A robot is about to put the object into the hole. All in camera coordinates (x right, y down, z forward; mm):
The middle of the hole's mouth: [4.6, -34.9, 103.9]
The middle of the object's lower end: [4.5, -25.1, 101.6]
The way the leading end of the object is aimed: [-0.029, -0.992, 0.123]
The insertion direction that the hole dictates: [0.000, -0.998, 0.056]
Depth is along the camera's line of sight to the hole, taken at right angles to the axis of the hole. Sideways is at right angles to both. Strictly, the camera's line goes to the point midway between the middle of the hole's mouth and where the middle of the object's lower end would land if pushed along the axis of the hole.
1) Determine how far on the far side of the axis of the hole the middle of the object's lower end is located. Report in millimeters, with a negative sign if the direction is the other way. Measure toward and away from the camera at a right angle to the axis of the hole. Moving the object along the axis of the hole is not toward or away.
-2
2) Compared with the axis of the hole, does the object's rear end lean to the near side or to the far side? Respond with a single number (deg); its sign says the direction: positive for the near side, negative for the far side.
3.8
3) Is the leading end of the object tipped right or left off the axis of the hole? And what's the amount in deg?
1.8° left
